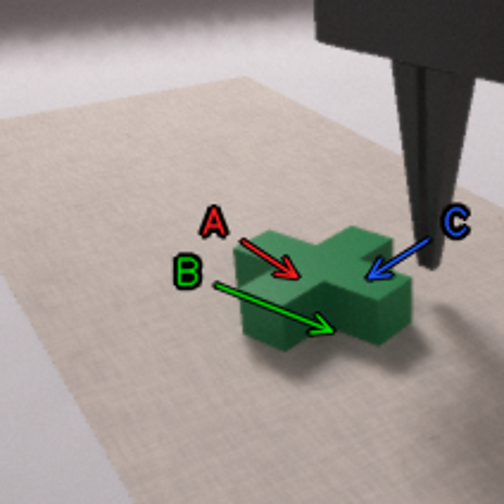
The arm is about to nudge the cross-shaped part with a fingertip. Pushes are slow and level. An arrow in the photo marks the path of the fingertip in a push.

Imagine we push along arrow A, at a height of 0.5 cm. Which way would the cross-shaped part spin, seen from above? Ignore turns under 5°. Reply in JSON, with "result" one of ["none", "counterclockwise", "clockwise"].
{"result": "none"}
